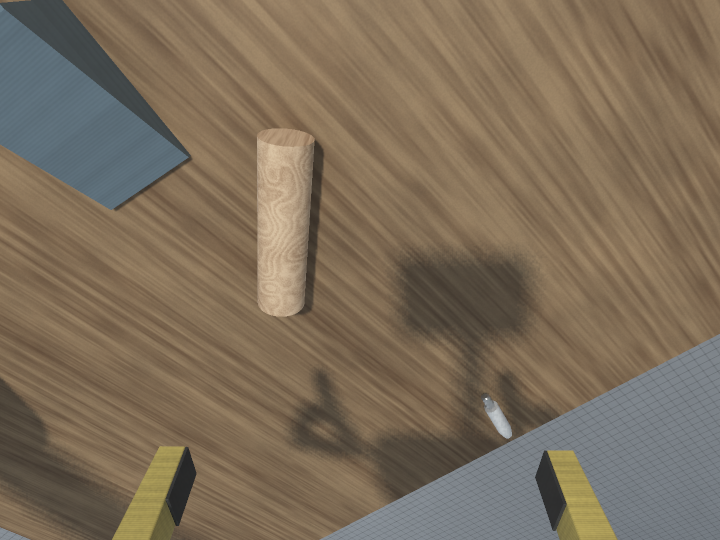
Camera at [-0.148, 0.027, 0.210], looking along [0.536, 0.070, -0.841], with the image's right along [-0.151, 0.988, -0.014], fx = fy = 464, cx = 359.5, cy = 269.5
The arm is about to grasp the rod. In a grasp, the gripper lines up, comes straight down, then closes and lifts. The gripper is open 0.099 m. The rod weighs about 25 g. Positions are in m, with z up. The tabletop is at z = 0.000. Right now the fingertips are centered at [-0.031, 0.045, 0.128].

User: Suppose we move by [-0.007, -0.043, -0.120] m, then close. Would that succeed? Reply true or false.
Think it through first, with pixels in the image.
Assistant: Open fingertips: [181, 226] and [383, 227]
Their height above the table: 0.008 m
Way in: clear.
The fingers overlap it by 0.016 m from their tips.
Width at the pads: 0.025 m
Once gripped, the pads press on it about 5° from head-on.
Weight: about 25 g
Center of mass: [283, 228], 0.001 m horizontally from the middle of where it's gripped
The pads can hold that.
Answer: true

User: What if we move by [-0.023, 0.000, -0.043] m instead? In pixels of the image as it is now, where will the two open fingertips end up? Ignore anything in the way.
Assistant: [230, 306] and [523, 308]

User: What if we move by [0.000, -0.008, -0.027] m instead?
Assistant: [195, 386] and [492, 389]
